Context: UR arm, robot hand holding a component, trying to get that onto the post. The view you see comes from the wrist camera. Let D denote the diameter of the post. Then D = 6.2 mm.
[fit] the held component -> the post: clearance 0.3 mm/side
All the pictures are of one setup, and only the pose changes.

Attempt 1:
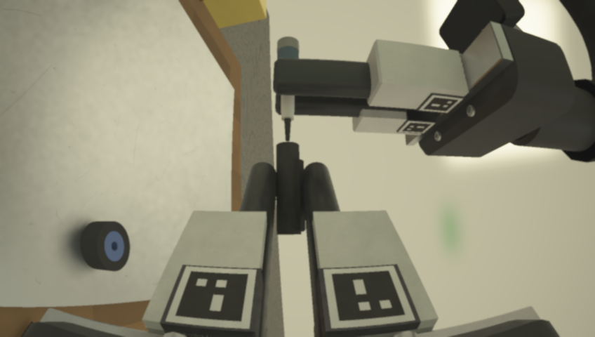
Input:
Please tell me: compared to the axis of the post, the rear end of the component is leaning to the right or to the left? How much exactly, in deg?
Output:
1° right
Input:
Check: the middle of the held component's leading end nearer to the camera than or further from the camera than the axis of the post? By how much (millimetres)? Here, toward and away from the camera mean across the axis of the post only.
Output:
4.2 mm nearer
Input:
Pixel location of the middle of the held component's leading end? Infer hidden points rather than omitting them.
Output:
(287, 145)
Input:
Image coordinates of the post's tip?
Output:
(287, 140)
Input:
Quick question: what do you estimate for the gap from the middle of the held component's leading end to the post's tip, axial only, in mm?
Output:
3.4

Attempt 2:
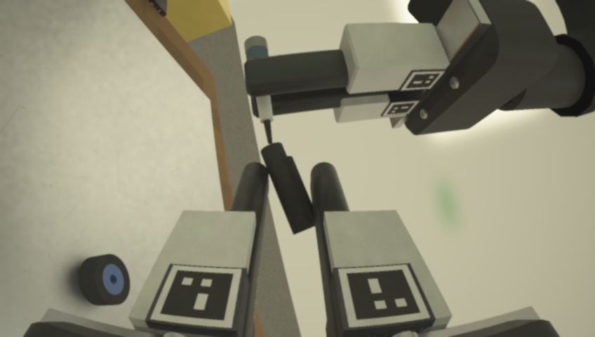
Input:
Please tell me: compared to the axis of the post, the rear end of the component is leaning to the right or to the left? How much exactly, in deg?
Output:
12° right
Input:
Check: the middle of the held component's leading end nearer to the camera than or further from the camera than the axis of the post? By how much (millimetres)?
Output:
1.5 mm further
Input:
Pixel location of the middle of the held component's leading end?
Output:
(271, 147)
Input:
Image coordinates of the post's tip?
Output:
(270, 143)
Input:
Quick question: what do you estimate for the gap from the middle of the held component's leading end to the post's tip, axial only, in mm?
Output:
1.4

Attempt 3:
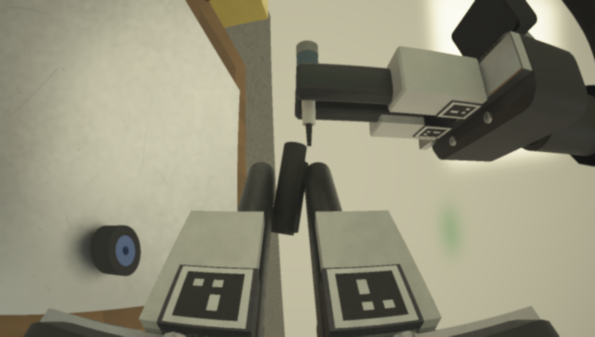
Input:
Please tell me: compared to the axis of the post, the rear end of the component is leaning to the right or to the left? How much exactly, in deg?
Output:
9° left
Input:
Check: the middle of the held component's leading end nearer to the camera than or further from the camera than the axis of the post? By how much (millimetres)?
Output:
4.3 mm nearer
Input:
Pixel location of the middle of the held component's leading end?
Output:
(295, 145)
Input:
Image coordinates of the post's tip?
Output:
(309, 145)
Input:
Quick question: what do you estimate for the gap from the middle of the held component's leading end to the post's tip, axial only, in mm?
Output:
1.2

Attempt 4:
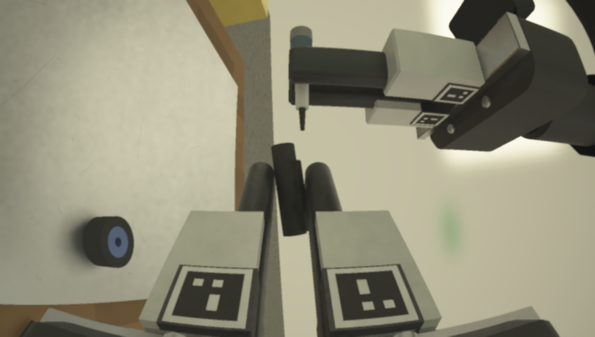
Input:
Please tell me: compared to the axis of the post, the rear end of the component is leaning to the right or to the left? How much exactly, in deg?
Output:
8° right
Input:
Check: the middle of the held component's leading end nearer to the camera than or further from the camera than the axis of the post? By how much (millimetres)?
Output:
1.0 mm nearer
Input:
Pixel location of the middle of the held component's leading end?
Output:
(282, 145)
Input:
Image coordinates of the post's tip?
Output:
(302, 130)
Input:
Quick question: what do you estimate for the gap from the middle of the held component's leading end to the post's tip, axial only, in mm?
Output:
6.9

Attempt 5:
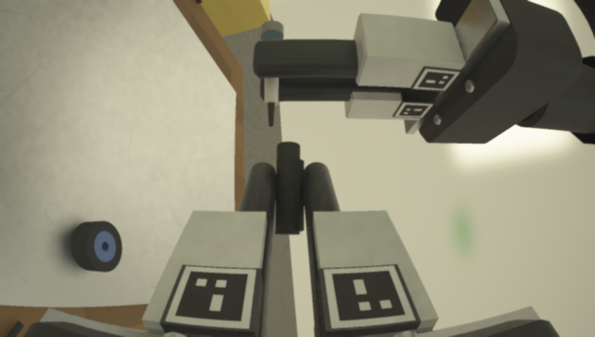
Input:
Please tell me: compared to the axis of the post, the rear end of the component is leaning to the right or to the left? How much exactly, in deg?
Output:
2° left
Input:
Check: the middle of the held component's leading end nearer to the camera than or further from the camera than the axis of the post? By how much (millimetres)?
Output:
6.0 mm further
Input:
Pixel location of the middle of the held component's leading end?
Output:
(288, 145)
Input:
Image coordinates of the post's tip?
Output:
(271, 125)
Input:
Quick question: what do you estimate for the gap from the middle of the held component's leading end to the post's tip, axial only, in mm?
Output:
6.2

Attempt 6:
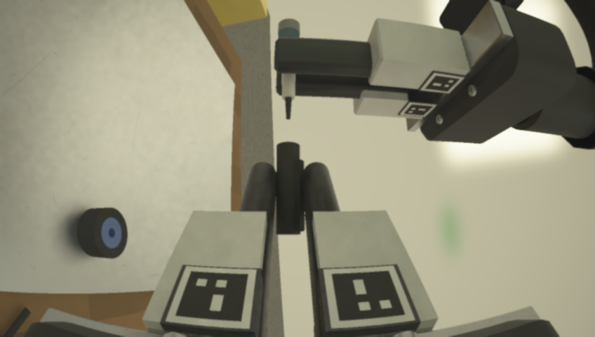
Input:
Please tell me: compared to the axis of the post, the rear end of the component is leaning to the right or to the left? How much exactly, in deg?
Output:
0°
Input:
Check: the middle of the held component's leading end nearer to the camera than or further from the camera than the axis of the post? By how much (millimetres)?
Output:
0.0 mm
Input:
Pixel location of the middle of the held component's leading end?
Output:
(288, 145)
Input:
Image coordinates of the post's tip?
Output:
(288, 118)
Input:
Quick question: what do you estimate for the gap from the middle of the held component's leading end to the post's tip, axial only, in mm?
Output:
11.6

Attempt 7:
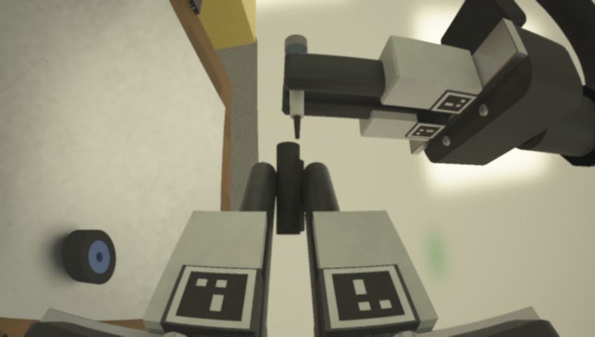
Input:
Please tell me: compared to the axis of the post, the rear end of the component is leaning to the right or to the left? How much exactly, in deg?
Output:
0°
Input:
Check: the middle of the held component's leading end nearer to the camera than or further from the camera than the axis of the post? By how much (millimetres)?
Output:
4.5 mm further
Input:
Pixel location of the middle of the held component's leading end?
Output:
(288, 145)
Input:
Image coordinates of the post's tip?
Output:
(297, 138)
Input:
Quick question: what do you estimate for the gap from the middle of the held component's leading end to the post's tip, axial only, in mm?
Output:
0.9

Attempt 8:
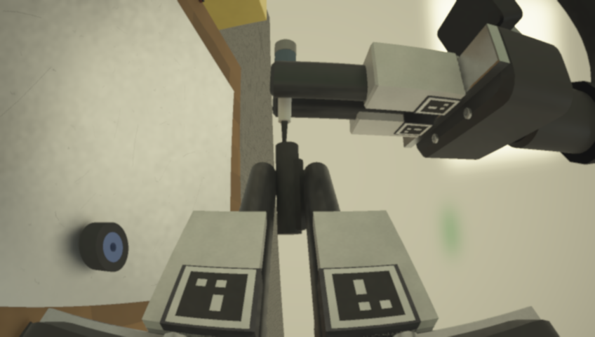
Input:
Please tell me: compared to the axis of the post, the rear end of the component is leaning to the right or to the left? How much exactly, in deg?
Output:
2° right
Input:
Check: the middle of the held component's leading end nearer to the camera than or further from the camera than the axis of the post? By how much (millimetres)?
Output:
4.4 mm nearer
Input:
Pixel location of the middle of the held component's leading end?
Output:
(286, 145)
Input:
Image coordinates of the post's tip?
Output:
(284, 142)
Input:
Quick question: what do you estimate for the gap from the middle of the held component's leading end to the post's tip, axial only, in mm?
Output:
2.5
